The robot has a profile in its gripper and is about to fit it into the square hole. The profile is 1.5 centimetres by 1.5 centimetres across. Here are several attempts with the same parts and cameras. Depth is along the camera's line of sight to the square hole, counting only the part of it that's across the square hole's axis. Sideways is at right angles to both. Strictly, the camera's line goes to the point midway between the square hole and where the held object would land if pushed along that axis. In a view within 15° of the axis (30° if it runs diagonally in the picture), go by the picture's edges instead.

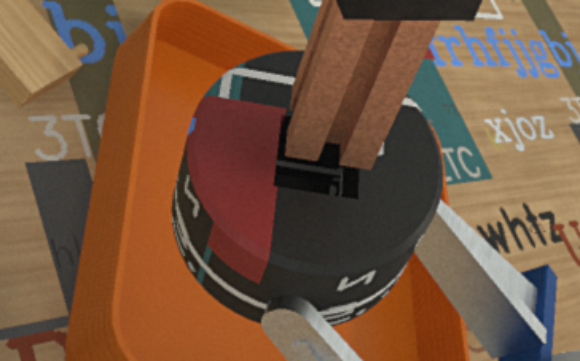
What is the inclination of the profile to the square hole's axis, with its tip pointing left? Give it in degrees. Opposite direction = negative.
0
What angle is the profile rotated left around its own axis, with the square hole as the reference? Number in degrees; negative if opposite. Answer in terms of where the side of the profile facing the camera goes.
0
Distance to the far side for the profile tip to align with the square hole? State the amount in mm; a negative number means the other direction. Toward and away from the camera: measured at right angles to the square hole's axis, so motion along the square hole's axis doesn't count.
0.0

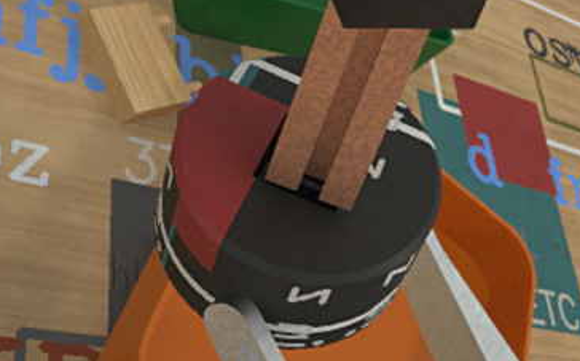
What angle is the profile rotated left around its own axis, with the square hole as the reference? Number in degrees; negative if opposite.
-4
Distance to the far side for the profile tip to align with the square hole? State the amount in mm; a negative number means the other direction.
2.0

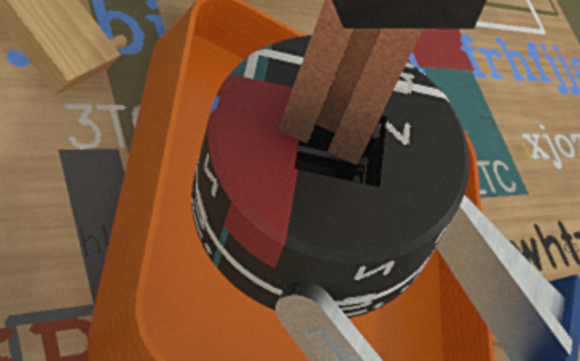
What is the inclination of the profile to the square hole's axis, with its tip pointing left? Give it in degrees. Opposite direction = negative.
1
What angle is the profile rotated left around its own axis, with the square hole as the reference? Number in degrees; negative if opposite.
12
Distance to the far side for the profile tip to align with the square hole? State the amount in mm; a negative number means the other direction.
-2.6

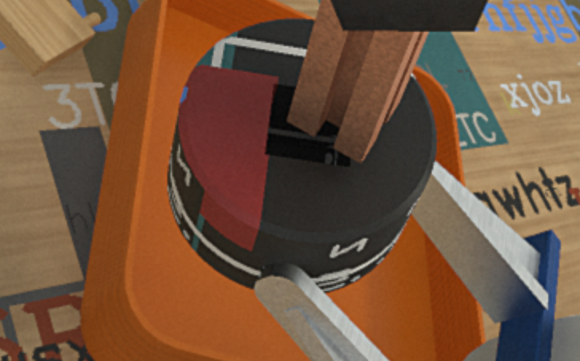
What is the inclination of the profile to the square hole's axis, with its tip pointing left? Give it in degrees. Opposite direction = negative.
-1
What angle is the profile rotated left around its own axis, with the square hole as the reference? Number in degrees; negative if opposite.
25

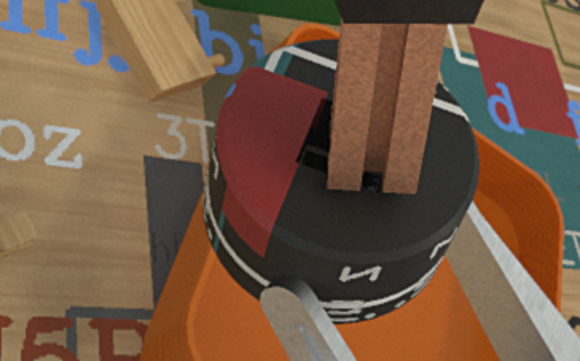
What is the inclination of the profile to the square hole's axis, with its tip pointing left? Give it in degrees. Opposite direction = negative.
-8
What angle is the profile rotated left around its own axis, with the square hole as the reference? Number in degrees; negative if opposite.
-14
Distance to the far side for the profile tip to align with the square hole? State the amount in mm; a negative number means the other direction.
3.1

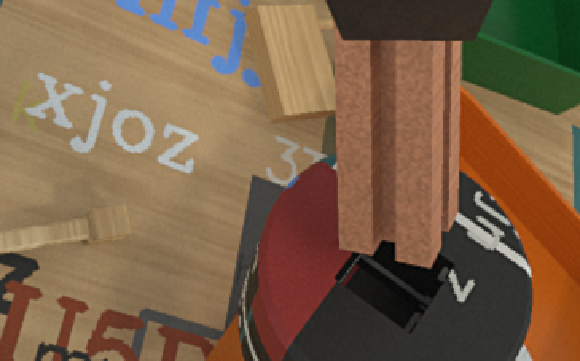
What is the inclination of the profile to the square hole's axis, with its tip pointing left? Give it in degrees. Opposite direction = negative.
-24
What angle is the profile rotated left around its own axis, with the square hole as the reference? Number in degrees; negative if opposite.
-9
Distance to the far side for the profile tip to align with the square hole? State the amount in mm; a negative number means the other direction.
-0.2

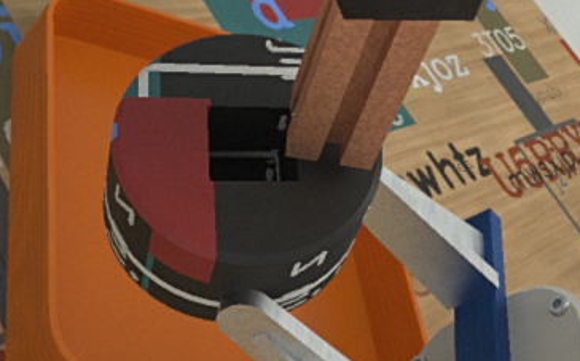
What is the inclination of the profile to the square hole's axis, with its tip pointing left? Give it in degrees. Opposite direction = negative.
1
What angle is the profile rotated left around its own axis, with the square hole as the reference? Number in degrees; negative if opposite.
10
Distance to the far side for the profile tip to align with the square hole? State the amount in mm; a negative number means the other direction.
-4.6
